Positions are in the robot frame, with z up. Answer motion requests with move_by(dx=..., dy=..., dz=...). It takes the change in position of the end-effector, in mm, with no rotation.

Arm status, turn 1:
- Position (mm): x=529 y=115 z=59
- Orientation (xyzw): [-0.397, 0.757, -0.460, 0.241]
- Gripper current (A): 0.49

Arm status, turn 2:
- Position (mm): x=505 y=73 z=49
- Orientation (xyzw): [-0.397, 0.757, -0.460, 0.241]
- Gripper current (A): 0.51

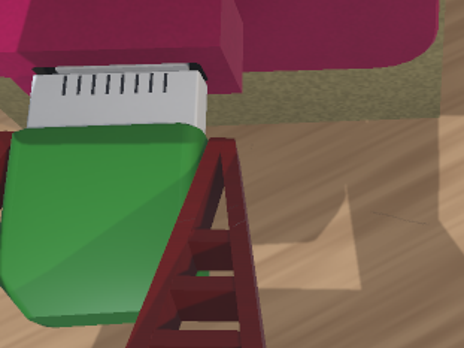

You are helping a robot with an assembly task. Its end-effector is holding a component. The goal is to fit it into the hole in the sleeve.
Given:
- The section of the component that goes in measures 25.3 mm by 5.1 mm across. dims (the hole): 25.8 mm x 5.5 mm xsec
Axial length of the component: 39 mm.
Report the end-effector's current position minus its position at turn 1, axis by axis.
x=-24 y=-42 z=-10
